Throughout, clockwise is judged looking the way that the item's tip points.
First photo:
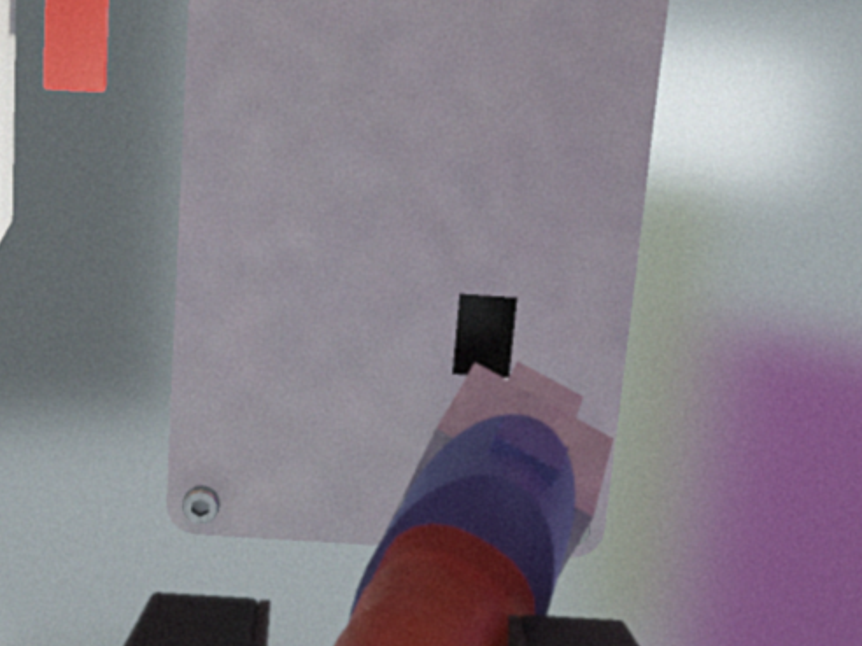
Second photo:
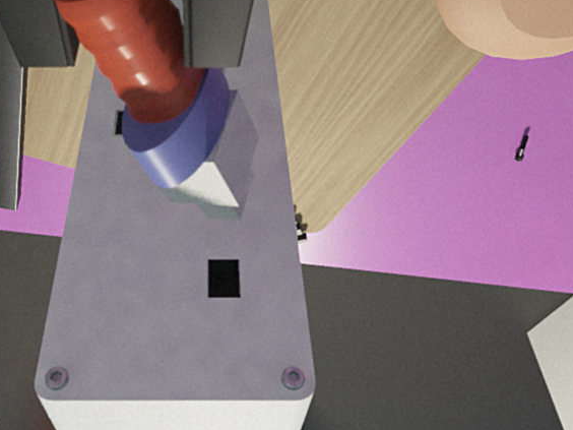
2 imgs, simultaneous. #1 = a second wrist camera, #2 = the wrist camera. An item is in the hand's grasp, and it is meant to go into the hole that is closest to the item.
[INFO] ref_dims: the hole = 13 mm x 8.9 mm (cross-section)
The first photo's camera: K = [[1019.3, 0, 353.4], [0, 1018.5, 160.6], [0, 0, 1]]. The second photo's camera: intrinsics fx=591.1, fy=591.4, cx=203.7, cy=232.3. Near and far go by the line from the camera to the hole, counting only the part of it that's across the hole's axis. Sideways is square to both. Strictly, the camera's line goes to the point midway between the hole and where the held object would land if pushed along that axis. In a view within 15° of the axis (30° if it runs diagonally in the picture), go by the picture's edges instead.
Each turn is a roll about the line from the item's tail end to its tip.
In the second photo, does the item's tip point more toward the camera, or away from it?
Away
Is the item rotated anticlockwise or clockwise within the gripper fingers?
Clockwise
